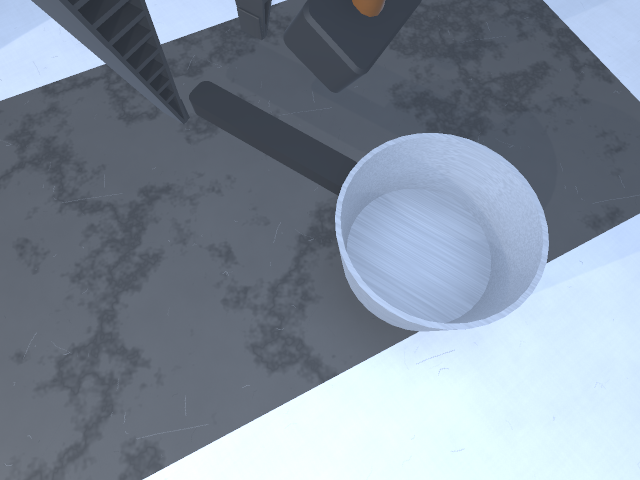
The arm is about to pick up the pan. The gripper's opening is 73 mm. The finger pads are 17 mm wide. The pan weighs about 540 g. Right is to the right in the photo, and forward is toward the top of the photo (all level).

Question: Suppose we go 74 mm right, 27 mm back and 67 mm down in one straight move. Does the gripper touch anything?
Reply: No.
